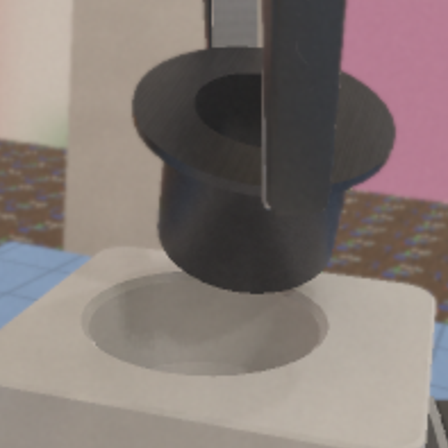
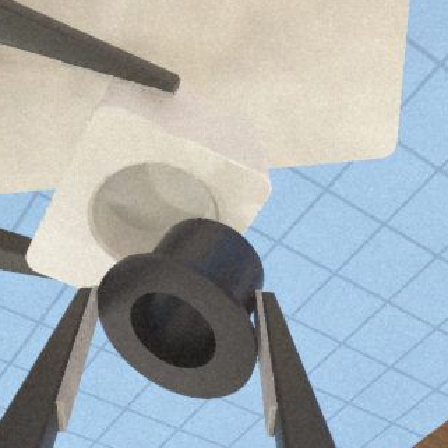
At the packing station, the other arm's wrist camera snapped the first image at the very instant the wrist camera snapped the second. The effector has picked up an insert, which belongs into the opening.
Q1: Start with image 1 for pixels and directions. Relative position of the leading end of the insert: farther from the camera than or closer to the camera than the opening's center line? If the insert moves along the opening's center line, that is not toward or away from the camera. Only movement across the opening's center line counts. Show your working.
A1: Image 1: leading end at (246, 230), opening at (205, 315)
Image 2: leading end at (211, 265), opening at (153, 219)
Let g be the gap along the axis, d the offset away from image 1's camera, and s the offset to the right in image 1
s ≈ 6.6 mm
In image 1 it looks 16.3 mm out along the axis: 0.91 g + 0.41 d - 0.01 s = 16.3
In image 2 it looks 20.0 mm across the axis (right is positive): 1.0 d - 0.04 s = 20.0
Solving: g = 8.9 mm, d = 20.3 mm
So: Farther
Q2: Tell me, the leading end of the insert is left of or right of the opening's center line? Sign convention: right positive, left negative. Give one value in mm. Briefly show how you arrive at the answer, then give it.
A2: Leading end at (246, 230), opening at (205, 315)
Gap along the axis ≈ 8.8 mm
Pushed straight in, it lands at (243, 273)
Its miss has a component of 35.9 px right
Scale that way ≈ 5.46 px/mm
Offset = 35.9 / 5.46 = 6.6 mm
So: 6.6
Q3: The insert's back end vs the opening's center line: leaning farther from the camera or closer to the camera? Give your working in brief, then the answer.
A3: If it were straight, the insert would be seen about 72° from end-on
It's seen about 50° from end-on
Its back end leans 72 - 50 = 22° closer to the camera, so its leading end points farther from the camera
So: Closer
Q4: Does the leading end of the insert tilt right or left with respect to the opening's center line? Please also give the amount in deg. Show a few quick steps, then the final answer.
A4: Leading end at (246, 230)
20 mm back along its center line: (259, 146)
If it were straight, that would be at (251, 130)
The difference has a component of 7.7 px right
At about 5.41 px/mm, that's 7.7 / 5.41 = 1.4 mm
Its back end leans asin(1.4 / 20) = 4° that way, so its leading end points left
So: Left, 4°
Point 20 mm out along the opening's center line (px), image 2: (146, 261)
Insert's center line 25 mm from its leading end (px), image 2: (176, 322)
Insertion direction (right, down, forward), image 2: [0.00, -0.42, 0.91]
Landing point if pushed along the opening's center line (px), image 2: (211, 247)
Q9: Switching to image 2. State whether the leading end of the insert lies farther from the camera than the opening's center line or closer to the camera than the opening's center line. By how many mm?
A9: Farther, 9.4 mm
